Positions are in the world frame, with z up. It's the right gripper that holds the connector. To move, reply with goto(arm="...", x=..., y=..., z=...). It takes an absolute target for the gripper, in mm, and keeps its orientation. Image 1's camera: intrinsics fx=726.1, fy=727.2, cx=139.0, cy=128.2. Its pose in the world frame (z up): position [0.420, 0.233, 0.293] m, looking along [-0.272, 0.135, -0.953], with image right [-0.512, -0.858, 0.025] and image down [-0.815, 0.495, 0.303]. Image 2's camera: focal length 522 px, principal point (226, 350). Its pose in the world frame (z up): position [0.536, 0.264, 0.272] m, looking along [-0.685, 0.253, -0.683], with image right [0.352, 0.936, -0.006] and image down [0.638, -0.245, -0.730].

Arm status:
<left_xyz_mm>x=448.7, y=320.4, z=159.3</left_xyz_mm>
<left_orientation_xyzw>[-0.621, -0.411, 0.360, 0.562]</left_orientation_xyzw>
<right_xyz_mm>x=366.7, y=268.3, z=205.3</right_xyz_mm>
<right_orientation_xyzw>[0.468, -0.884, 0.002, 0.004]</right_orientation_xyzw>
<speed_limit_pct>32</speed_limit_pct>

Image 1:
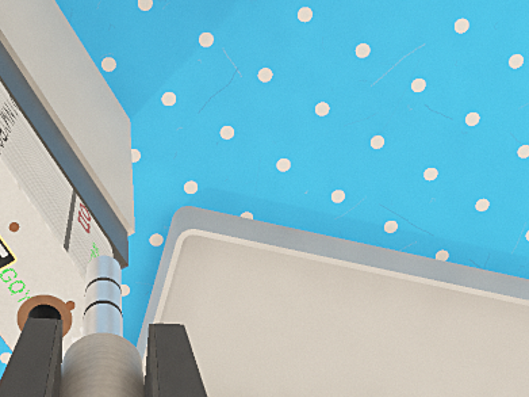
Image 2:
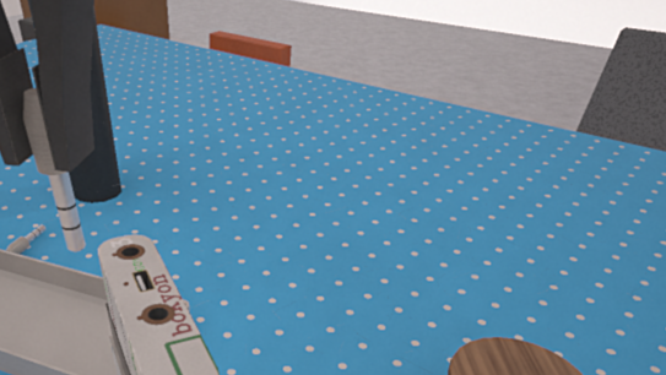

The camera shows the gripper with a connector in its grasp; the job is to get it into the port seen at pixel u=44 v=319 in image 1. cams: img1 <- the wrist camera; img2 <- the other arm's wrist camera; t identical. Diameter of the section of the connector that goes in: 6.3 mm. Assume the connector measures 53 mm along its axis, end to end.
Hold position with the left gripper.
goto(arm="left", x=448.7, y=320.4, z=159.3)

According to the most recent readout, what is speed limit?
32%

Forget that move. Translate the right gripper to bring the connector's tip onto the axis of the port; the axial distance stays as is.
goto(arm="right", x=358.1, y=288.4, z=205.3)
